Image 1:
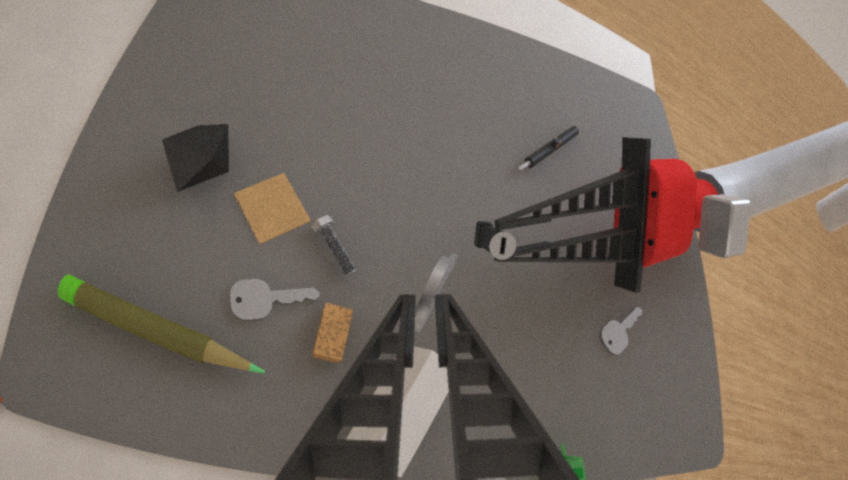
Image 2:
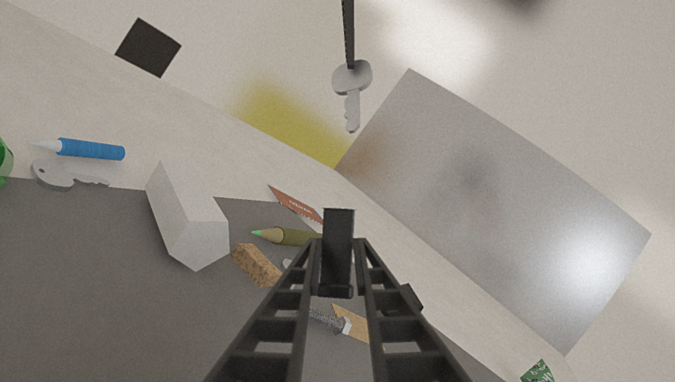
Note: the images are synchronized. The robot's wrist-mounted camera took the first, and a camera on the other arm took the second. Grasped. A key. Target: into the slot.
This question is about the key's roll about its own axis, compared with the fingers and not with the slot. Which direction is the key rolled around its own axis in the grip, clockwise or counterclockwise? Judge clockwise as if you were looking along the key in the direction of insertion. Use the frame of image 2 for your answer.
Clockwise
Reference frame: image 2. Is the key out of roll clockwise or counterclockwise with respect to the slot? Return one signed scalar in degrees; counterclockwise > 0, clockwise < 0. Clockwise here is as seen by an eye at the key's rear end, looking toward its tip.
-16
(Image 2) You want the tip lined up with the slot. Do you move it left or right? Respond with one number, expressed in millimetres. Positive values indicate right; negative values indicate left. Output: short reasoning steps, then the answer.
Tip at (351, 131), slot at (339, 209)
Gap along the axis ≈ 41.9 mm
Pushed straight in, it lands at (348, 213)
Its miss has a component of 8.7 px right
Scale that way ≈ 2.21 px/mm
Offset = 8.7 / 2.21 = 3.9 mm
Answer: -3.9
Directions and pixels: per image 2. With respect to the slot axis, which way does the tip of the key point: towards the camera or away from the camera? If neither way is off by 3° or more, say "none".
Towards
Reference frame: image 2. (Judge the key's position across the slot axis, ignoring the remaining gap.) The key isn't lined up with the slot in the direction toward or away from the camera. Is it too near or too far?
Too far
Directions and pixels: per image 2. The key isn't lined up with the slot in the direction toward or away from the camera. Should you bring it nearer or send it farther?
Nearer
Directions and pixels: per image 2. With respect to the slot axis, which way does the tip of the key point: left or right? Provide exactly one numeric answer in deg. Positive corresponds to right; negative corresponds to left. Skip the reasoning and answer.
+2
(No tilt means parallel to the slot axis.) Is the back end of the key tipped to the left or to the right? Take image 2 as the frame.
left
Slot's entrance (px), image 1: (502, 245)
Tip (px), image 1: (452, 261)
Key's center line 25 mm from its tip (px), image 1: (440, 279)
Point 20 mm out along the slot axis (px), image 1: (517, 254)
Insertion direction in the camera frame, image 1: [-0.19, -0.18, 0.97]
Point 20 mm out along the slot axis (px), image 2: (341, 160)
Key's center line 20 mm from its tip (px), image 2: (351, 103)
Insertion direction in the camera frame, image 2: [-0.05, 0.99, -0.10]
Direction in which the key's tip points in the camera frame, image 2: [-0.02, 0.87, -0.49]
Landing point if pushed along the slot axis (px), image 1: (431, 242)
